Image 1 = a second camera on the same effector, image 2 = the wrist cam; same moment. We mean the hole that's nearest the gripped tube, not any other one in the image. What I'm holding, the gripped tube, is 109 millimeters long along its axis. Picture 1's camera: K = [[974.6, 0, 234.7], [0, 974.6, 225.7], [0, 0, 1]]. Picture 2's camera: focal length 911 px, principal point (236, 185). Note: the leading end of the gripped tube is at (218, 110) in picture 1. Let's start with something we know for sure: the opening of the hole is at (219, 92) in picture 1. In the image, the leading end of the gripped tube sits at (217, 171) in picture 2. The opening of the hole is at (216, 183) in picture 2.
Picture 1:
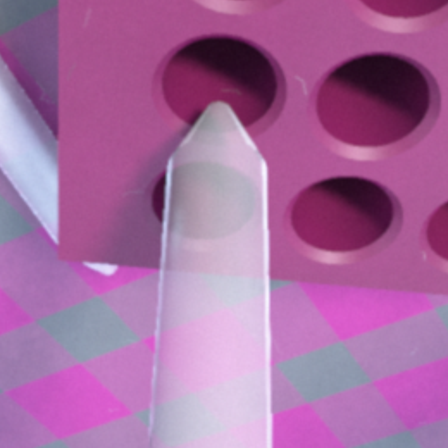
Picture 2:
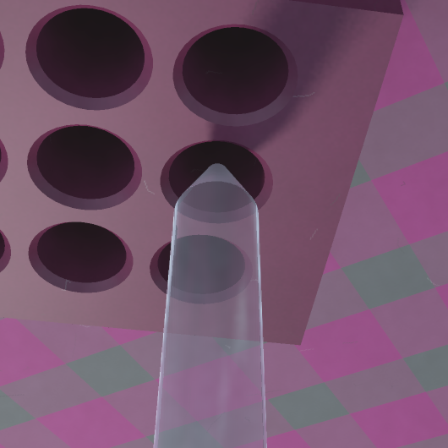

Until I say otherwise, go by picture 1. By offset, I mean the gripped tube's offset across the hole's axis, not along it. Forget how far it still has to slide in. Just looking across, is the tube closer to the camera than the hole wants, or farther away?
farther away
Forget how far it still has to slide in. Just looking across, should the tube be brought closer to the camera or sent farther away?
closer
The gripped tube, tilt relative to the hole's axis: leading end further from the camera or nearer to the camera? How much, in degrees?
nearer, 7 degrees
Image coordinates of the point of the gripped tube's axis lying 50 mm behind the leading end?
(211, 381)
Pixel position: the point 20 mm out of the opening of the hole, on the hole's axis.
(217, 173)
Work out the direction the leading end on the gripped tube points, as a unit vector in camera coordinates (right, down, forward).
[0.01, -0.76, 0.65]
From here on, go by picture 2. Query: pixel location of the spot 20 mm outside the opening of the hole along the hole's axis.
(214, 261)
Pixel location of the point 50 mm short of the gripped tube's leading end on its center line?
(212, 373)
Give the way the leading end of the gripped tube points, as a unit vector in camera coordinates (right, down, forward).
[0.00, -0.59, 0.81]
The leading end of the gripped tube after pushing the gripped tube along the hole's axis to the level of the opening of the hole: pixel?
(217, 170)
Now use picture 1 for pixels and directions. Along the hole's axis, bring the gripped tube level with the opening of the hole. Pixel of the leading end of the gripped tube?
(218, 109)
